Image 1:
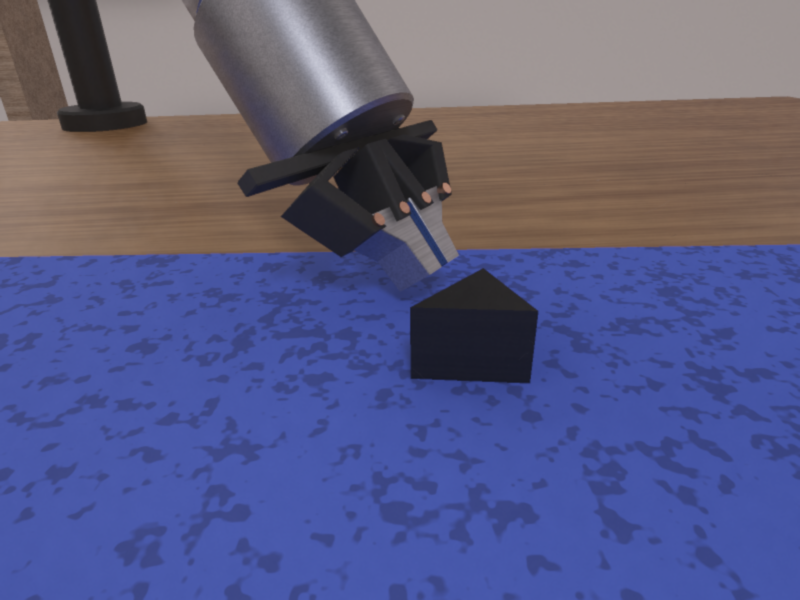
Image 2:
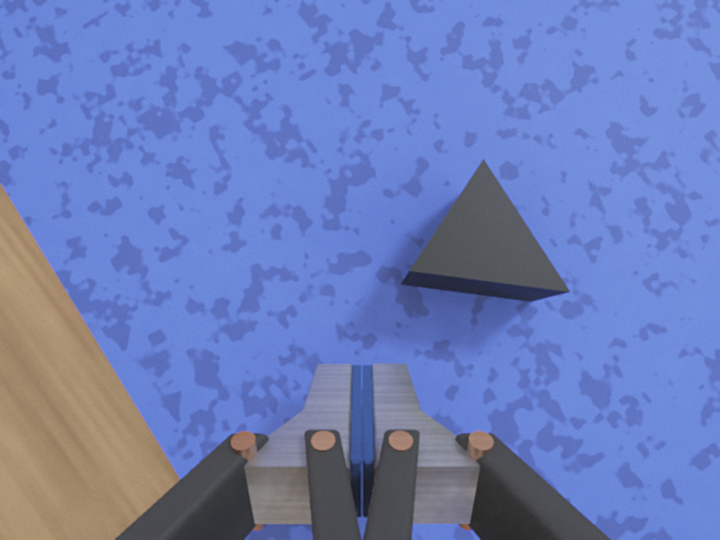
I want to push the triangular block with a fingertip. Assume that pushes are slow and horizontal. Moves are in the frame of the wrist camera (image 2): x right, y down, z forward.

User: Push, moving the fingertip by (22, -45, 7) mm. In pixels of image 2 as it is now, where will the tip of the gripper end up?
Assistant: (447, 212)

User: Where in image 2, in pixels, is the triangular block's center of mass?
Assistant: (474, 250)

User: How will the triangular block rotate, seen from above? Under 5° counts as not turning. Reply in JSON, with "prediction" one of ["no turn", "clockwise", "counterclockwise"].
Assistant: {"prediction": "clockwise"}
